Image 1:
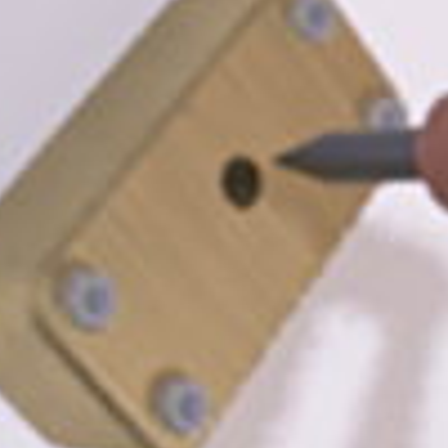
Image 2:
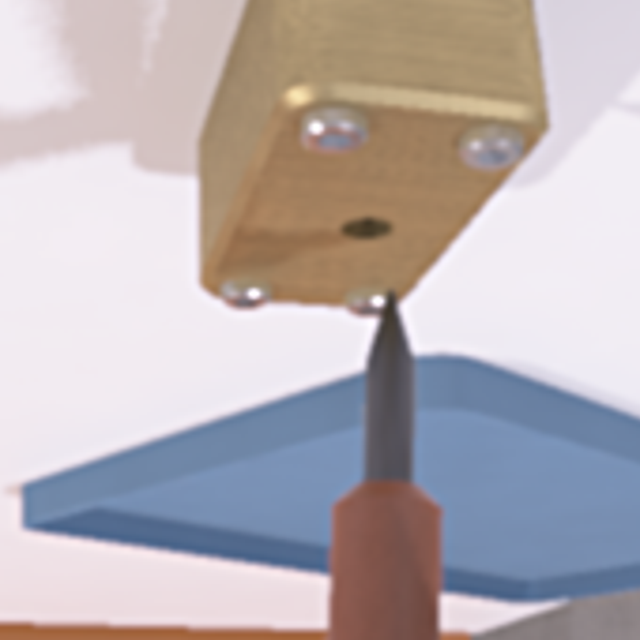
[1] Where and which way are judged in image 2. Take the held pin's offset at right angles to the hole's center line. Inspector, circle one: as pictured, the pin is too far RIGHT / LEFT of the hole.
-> Right
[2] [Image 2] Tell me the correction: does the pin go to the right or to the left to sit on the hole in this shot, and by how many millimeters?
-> To the left, 2.2 millimeters
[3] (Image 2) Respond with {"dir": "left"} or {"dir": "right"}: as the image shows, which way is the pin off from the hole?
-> {"dir": "right"}
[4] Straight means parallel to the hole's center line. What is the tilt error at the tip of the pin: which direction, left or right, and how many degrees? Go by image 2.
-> Right, 3°
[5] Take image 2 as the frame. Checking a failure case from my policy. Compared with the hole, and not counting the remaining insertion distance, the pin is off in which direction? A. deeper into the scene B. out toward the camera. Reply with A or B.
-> A
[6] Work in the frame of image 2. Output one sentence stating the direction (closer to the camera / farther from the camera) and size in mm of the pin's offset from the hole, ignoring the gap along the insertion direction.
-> The pin is 0.8 mm farther from the camera.
